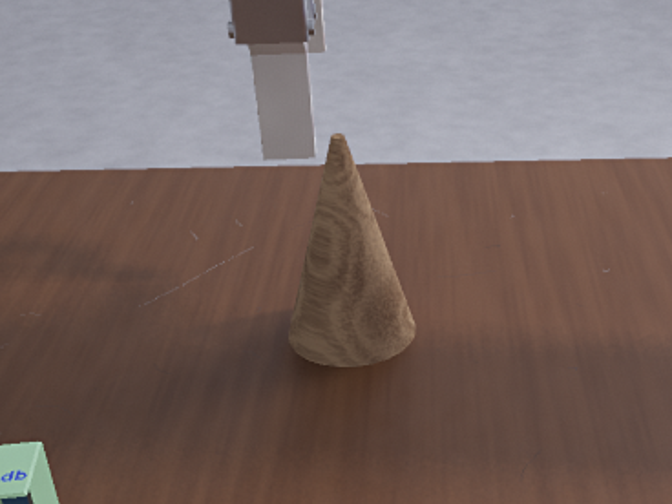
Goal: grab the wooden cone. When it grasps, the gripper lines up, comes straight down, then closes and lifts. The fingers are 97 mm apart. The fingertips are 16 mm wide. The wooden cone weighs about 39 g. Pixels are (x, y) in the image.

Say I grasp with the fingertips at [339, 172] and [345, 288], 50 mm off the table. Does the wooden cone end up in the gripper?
Yes.
